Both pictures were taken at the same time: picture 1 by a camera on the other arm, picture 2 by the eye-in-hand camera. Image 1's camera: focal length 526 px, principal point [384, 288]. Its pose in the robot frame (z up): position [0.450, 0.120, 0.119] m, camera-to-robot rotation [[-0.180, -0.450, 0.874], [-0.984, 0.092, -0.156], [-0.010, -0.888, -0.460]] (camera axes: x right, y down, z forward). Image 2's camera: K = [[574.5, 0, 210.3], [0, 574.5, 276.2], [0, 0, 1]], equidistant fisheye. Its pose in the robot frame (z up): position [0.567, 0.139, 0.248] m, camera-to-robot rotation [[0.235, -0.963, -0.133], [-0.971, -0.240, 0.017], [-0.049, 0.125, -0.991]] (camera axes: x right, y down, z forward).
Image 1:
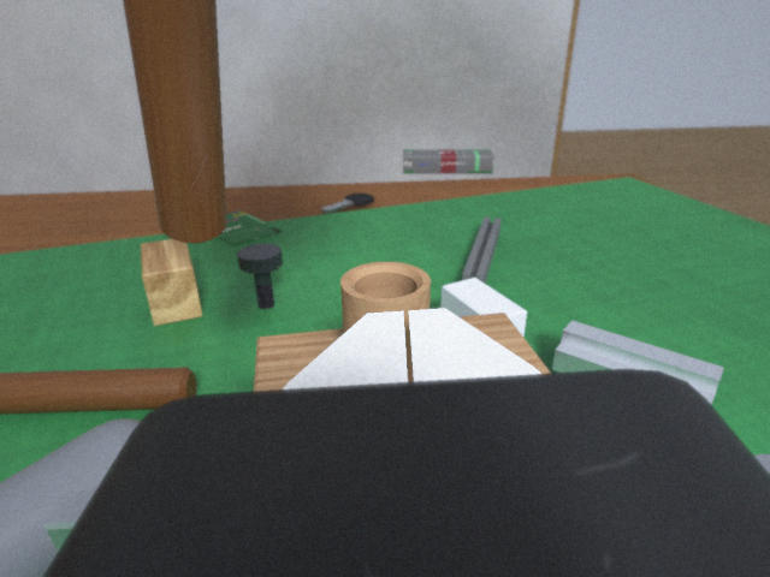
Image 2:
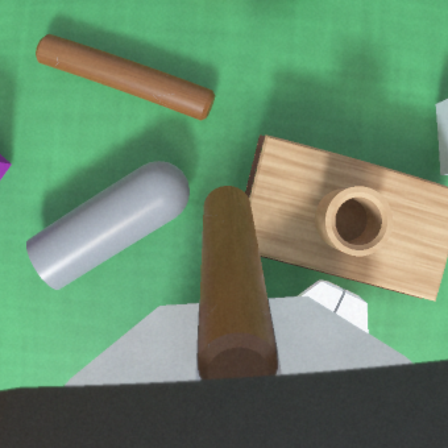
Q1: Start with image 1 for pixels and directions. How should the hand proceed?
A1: Tilt the grasped part's back end 7.0° to the left and 19.0° further from the camera, pivoting on its tip. Move the grasped part 43.7 mm to the right and 5.8 mm further from the camera. Then push it straight in.
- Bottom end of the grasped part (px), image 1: [194, 228]
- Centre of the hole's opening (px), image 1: [385, 280]
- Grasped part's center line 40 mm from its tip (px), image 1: [174, 42]
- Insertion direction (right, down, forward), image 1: [0.01, 0.89, 0.46]
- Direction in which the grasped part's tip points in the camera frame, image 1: [-0.17, 0.70, 0.69]
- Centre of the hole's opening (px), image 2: [359, 221]
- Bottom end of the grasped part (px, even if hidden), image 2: [227, 206]
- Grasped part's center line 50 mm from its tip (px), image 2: [232, 286]
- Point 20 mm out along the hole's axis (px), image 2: [373, 223]
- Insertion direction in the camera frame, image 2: [0.05, -0.12, 0.99]
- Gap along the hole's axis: 20.1 mm
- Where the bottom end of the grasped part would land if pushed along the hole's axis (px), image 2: [228, 206]
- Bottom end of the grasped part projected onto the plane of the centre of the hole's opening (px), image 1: [209, 307]
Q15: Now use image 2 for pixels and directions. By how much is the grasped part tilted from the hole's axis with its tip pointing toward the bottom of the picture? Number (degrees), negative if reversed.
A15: -20.0
